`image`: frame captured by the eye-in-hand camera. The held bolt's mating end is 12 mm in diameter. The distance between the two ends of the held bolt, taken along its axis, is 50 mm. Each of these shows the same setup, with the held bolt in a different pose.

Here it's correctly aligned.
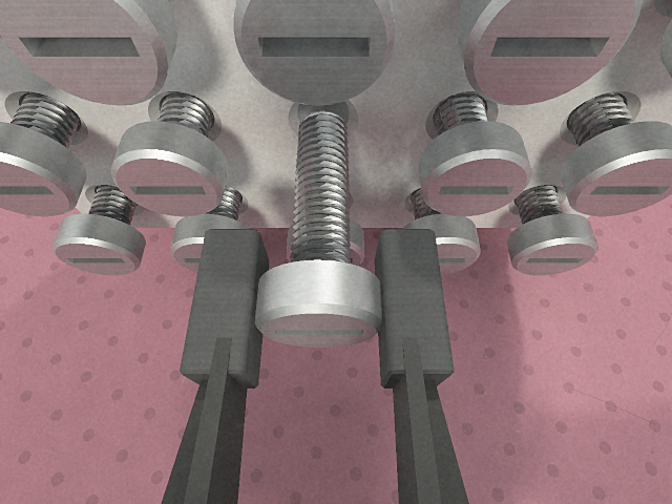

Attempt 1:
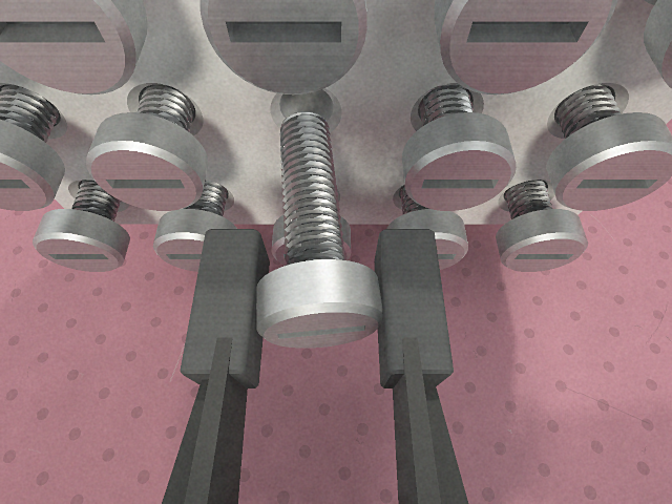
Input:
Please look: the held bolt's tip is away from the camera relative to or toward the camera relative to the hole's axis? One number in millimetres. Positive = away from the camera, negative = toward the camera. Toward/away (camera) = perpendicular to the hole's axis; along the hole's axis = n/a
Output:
2.0
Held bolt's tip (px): [304, 129]
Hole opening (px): [306, 113]
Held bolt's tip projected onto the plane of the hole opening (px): [304, 119]

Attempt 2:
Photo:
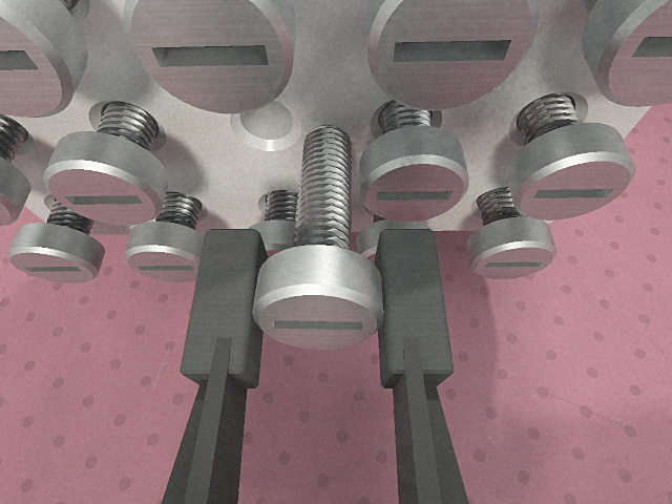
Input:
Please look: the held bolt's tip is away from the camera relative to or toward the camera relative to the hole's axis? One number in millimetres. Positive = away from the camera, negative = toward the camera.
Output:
2.9
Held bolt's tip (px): [327, 144]
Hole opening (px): [266, 126]
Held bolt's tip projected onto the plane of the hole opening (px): [327, 141]
